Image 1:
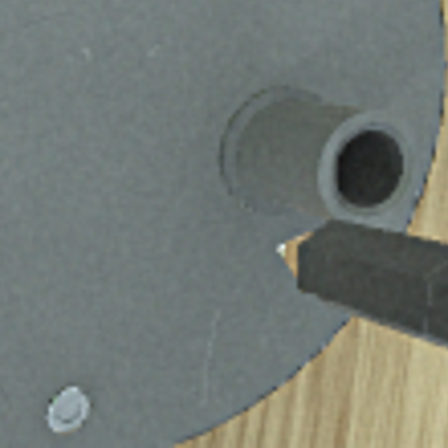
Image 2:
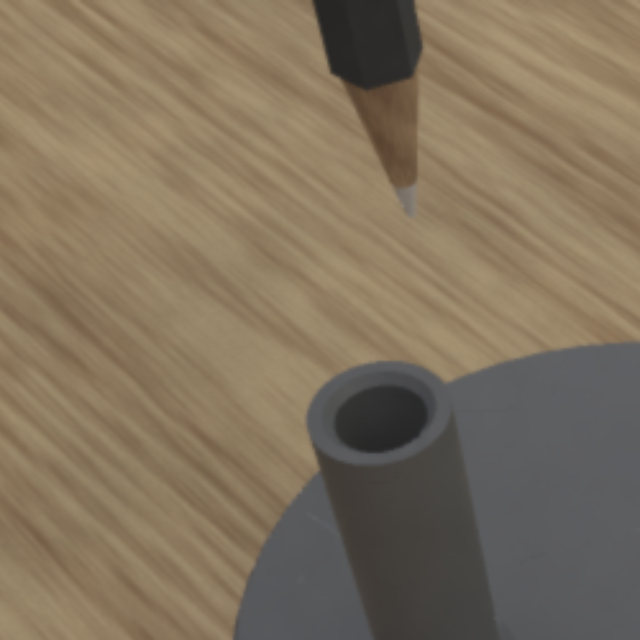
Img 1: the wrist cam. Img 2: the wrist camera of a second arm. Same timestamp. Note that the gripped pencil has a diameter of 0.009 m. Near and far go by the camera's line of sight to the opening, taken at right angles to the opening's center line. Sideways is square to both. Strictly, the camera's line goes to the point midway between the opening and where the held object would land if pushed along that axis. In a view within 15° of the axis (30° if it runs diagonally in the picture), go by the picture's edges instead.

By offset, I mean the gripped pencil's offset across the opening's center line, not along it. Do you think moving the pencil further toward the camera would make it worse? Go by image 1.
Yes
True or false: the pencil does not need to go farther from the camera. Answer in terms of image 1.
False
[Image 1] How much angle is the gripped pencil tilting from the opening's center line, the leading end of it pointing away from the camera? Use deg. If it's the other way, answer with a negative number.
-1
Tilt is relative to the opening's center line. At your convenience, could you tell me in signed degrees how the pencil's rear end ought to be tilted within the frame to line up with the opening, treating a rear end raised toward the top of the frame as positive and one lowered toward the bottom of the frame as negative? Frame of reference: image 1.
-2°
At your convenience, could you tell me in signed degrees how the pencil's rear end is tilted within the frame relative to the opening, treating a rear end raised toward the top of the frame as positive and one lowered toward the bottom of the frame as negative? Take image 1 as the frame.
+2°
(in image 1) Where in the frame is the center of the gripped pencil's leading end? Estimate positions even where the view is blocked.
(282, 248)
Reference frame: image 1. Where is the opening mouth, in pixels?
(372, 169)
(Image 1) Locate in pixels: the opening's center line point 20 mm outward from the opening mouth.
(422, 179)
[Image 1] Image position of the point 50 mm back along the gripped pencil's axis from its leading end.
(437, 292)
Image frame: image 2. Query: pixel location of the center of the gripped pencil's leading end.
(411, 215)
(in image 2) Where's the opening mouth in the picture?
(379, 411)
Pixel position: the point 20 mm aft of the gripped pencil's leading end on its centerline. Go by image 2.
(373, 44)
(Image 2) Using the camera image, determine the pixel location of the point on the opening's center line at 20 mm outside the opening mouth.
(339, 257)
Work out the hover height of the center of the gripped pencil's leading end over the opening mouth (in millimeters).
11.9 mm
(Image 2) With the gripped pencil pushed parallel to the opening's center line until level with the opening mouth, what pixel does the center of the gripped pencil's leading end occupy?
(429, 303)
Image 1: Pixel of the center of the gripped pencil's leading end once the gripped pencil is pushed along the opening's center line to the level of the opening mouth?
(257, 238)
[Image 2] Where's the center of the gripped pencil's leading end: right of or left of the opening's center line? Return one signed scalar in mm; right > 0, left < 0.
7.7
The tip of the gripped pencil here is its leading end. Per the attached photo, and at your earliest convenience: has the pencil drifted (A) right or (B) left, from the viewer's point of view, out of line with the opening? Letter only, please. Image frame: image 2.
A
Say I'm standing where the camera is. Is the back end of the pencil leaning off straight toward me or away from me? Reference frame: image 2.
Toward
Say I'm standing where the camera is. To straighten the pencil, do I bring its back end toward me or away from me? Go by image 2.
Away
